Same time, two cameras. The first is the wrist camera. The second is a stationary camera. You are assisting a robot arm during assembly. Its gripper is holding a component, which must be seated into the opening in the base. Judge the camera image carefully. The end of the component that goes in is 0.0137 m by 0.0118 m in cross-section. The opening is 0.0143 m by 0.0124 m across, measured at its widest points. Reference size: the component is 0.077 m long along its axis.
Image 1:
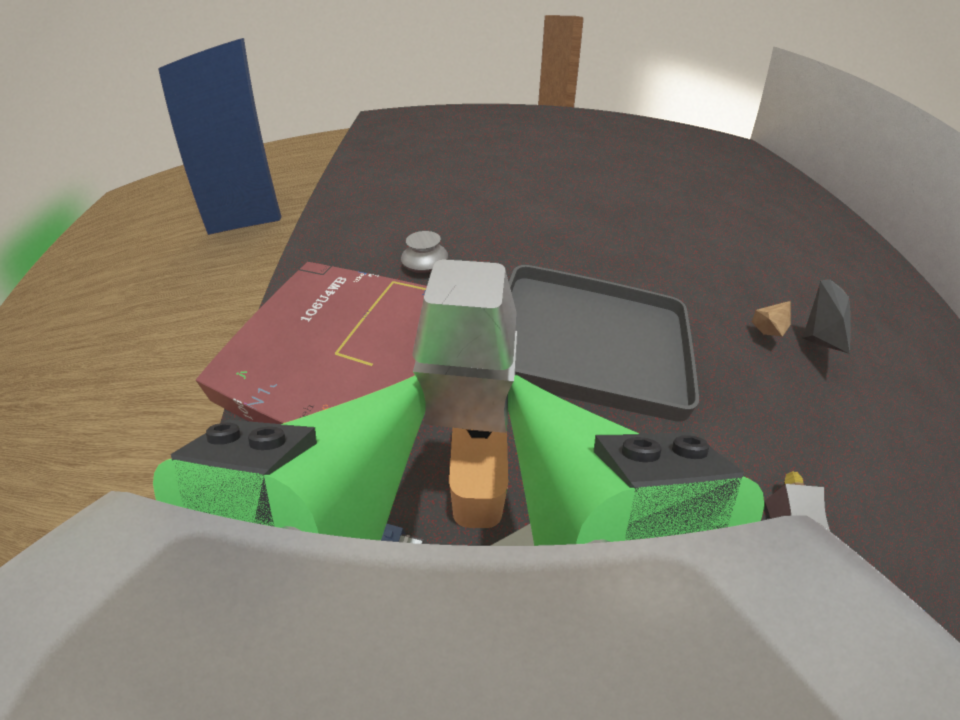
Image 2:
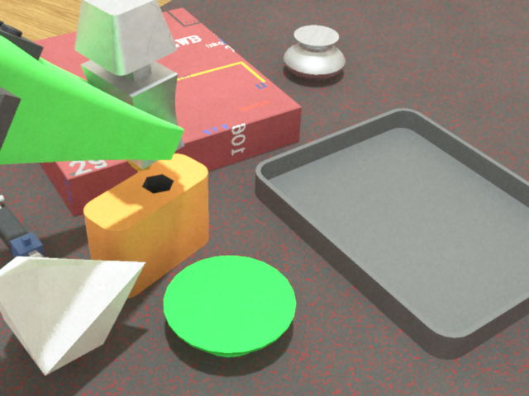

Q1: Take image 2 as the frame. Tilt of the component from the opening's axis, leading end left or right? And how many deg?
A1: Right, 2°

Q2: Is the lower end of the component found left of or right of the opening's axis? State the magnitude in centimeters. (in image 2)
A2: Left, 0.60 cm

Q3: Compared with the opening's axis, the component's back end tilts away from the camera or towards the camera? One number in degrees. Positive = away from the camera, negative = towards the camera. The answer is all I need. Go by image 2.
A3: -2

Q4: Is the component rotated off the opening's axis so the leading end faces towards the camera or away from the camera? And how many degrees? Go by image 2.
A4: Away, 2°

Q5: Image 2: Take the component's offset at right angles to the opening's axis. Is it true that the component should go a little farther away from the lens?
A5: No

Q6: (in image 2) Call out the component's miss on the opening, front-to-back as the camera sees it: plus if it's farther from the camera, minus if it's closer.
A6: +1.5 mm

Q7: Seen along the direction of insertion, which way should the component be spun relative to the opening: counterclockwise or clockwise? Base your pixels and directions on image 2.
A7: It should be spun counterclockwise.
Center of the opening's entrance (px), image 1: (479, 426)
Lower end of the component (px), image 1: (468, 421)
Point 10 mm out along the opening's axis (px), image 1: (480, 414)
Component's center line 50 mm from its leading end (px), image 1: (466, 344)
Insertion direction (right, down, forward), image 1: [-0.02, 0.67, 0.74]
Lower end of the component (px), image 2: (142, 165)
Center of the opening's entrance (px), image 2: (158, 183)
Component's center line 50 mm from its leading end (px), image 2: (127, 63)
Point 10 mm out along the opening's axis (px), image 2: (156, 165)
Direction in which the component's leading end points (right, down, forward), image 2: [0.01, 0.75, 0.66]
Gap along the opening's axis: 0.93 cm
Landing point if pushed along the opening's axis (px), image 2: (144, 182)
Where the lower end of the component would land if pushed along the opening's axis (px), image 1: (468, 433)
